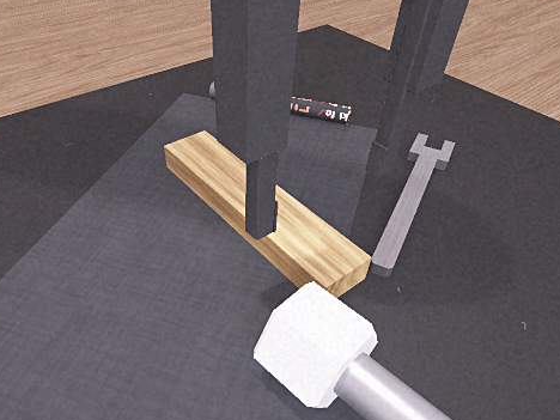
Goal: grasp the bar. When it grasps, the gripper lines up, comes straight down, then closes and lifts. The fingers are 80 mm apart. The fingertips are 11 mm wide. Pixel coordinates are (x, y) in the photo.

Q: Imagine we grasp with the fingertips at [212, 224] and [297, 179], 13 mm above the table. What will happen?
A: It's held firmly, and lifts cleanly.
